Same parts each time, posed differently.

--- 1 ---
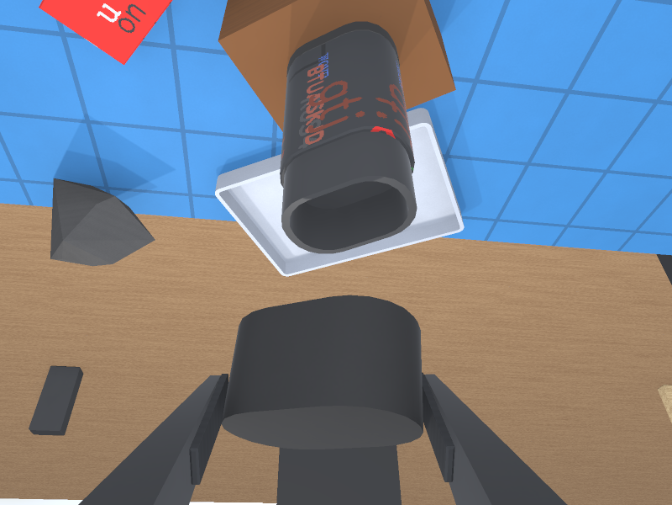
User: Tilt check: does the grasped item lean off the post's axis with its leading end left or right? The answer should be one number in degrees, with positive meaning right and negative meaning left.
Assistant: 5
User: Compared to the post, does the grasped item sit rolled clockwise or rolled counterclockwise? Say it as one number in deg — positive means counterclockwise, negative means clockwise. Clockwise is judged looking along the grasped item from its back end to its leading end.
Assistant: -1
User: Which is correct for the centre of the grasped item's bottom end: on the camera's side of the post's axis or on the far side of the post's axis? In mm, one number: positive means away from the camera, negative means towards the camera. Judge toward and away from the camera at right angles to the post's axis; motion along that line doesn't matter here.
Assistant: -2
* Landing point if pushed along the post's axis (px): (327, 214)

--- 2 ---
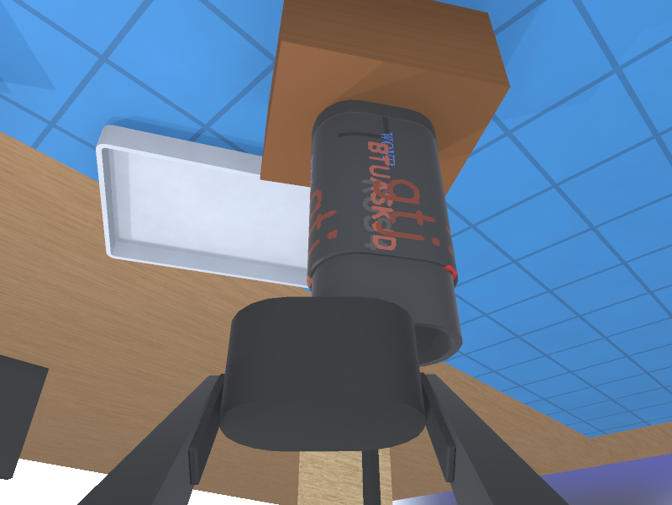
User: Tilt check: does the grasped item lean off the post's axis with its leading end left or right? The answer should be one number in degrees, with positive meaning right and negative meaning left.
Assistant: -1
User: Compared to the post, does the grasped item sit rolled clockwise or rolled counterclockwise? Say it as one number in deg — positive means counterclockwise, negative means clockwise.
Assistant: 12
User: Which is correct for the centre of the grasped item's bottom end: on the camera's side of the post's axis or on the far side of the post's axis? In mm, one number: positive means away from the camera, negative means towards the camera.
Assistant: -11
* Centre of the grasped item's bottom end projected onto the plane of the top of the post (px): (323, 327)

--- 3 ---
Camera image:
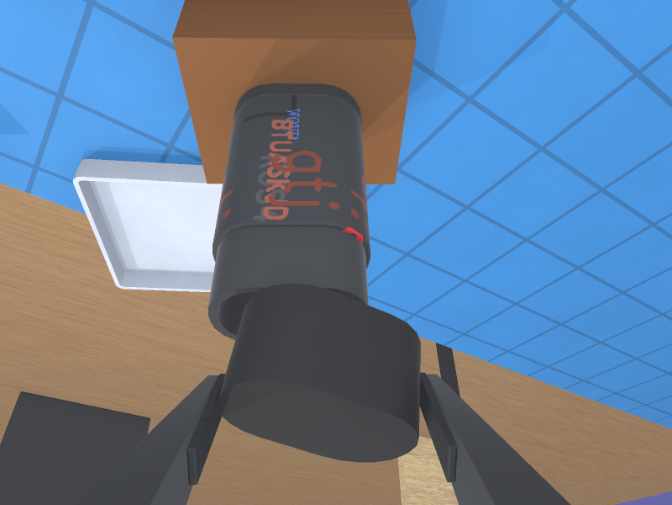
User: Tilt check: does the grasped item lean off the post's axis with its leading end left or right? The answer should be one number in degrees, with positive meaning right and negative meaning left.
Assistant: 8
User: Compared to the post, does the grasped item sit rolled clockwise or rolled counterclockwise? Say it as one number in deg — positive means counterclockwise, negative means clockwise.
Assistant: -24
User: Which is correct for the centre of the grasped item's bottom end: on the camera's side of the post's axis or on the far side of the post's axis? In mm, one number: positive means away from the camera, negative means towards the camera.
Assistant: 0
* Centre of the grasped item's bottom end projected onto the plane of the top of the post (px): (331, 319)

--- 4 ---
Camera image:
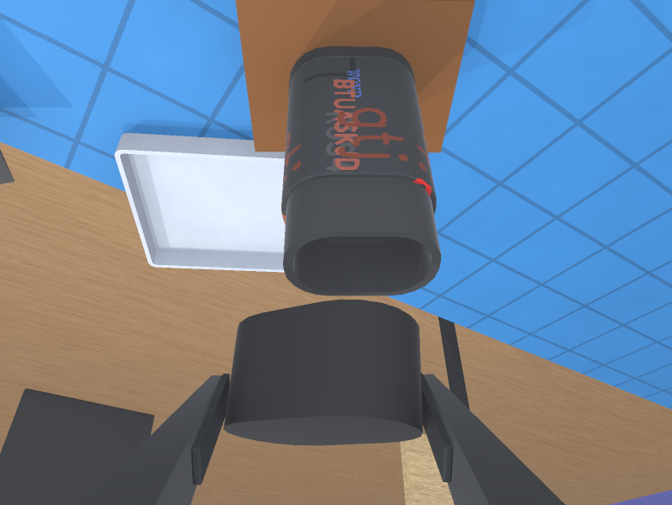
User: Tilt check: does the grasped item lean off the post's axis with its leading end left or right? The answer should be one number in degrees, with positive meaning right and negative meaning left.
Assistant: 4
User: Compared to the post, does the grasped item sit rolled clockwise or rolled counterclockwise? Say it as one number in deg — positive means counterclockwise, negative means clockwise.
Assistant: 31
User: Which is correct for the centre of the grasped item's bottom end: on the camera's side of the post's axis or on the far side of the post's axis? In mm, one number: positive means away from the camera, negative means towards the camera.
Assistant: 4
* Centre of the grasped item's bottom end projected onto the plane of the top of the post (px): (326, 276)

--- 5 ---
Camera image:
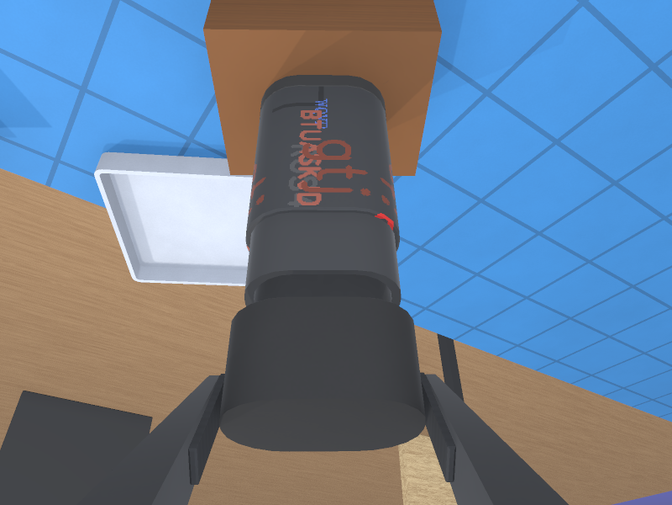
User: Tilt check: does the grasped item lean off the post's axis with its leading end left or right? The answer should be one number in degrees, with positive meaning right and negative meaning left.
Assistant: 0
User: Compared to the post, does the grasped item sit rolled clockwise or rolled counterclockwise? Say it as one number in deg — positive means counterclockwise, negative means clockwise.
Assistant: 0
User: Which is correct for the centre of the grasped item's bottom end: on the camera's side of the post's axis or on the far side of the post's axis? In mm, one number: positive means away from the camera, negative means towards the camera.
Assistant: 0
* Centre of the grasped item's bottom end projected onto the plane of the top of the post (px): (323, 301)

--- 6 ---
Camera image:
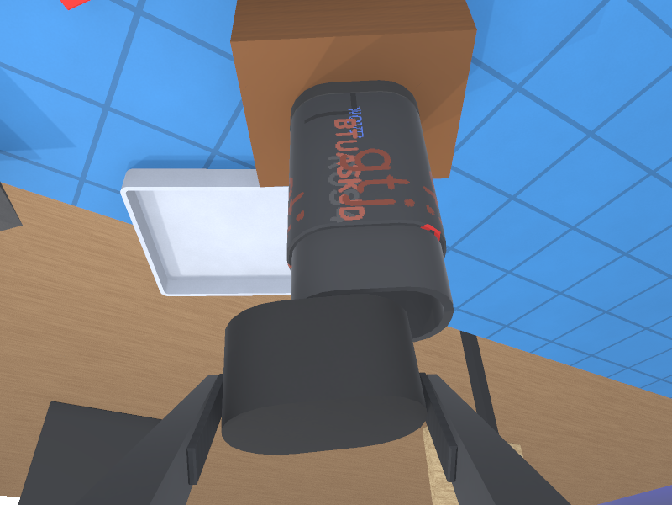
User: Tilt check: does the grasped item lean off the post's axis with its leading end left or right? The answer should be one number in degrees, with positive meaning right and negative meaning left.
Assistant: -3
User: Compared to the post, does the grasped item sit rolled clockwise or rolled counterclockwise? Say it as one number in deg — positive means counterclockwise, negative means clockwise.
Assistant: -1
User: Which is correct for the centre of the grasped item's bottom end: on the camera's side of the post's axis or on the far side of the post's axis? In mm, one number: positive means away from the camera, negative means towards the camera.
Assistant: 1
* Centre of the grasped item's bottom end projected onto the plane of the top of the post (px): (317, 323)

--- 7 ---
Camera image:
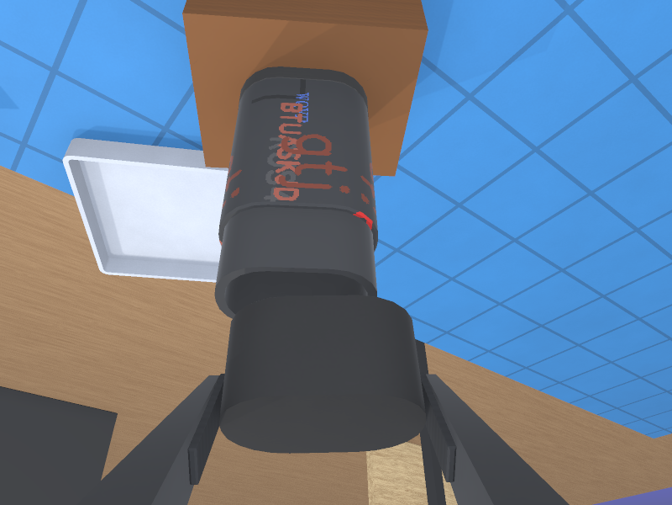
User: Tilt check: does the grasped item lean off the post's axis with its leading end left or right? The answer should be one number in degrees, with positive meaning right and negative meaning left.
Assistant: -1
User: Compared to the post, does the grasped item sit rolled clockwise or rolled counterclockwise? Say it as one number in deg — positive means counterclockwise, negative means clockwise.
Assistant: 3
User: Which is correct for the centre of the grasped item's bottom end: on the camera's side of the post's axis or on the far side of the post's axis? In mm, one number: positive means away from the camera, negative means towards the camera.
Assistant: 4
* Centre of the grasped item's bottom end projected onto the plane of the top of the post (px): (322, 309)

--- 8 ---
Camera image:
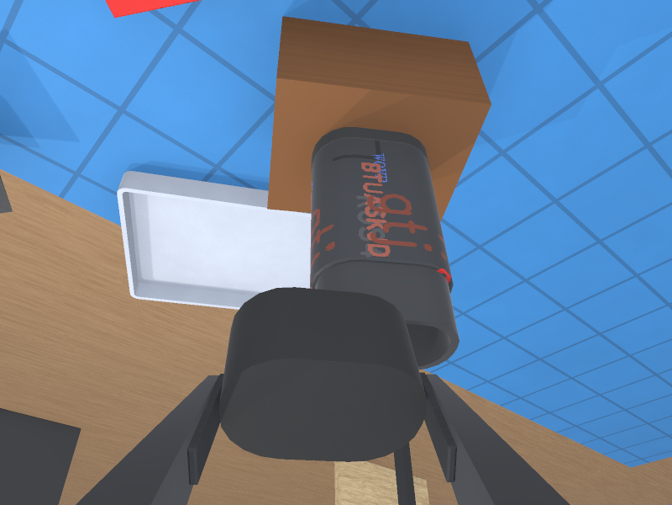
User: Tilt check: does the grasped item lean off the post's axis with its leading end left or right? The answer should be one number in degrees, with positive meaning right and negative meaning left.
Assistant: -4
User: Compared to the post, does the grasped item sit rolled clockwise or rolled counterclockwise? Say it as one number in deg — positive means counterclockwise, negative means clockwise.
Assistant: -1
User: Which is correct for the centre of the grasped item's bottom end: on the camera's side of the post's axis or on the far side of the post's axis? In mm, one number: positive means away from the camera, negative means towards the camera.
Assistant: -14
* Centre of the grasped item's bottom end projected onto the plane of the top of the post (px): (319, 323)
